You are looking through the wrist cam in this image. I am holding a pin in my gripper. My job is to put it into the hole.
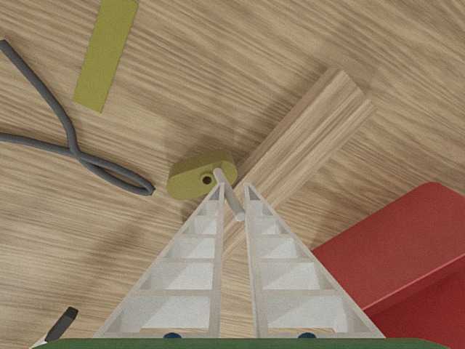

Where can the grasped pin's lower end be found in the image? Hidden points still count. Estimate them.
(217, 171)
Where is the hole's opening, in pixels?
(207, 180)
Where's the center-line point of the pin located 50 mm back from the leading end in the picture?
(235, 205)
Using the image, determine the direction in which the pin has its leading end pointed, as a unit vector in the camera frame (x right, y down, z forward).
[-0.26, -0.42, 0.87]
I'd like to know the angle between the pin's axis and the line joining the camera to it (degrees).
28°
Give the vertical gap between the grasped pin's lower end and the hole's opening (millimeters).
0.6 mm
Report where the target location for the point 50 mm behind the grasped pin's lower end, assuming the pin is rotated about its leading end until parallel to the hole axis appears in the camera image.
(223, 206)
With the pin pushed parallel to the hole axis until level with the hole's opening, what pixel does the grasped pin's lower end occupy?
(217, 171)
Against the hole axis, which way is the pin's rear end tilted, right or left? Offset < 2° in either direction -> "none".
right
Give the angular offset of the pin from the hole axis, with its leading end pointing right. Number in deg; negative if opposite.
-8
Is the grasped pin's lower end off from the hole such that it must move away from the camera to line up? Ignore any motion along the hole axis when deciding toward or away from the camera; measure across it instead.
yes
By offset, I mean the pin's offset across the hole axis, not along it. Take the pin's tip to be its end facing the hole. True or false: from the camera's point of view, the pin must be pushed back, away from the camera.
True
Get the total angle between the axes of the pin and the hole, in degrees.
8°
